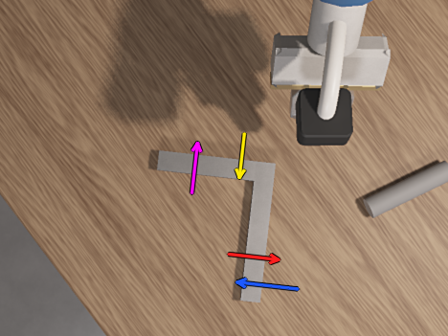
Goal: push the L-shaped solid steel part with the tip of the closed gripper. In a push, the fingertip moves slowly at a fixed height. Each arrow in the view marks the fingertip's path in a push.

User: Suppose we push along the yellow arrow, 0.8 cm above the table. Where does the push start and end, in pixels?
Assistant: From [244, 133] to [239, 177]

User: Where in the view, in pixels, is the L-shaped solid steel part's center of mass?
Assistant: [236, 204]

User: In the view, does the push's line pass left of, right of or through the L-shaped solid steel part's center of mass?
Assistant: Through it

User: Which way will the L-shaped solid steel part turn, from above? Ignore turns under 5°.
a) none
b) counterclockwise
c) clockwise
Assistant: a
